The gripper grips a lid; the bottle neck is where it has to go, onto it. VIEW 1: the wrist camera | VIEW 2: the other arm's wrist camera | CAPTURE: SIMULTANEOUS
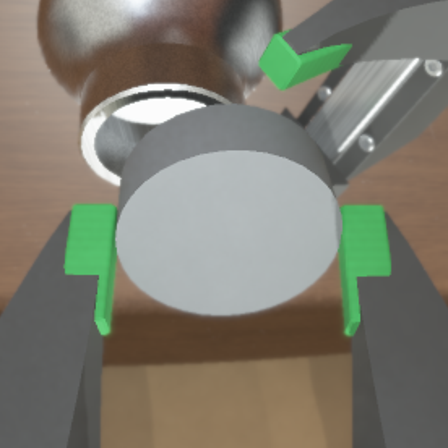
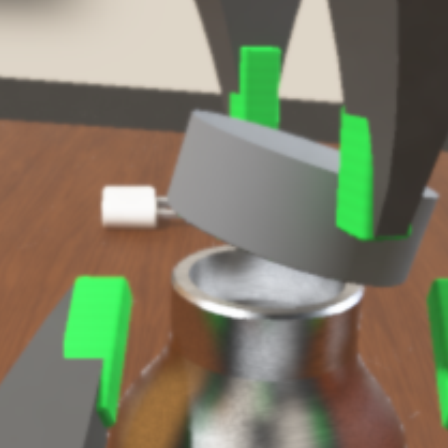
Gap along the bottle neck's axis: 11.8 mm
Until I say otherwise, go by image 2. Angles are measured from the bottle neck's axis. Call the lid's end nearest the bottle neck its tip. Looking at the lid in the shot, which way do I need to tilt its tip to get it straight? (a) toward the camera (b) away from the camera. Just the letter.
b
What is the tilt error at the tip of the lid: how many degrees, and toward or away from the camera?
7° toward the camera
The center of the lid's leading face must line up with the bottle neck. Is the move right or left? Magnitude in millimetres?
Left, 2.9 mm
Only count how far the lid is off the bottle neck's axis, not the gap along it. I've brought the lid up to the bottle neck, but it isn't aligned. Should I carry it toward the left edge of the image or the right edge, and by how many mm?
The left edge, 2.9 mm
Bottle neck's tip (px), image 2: (267, 274)
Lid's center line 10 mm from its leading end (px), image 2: (306, 179)
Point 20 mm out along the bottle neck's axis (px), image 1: (168, 227)
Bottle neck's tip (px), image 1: (164, 145)
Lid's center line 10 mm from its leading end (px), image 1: (228, 225)
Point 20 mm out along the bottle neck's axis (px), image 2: (273, 171)
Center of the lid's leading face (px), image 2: (286, 235)
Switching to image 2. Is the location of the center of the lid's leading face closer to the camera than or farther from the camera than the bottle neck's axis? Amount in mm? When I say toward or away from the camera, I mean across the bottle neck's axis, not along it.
Closer, 11.2 mm
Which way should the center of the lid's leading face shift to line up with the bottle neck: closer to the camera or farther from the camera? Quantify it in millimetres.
Farther, 11.2 mm
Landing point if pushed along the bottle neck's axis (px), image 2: (282, 299)
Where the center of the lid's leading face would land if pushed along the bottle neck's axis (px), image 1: (219, 145)
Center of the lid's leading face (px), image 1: (224, 191)
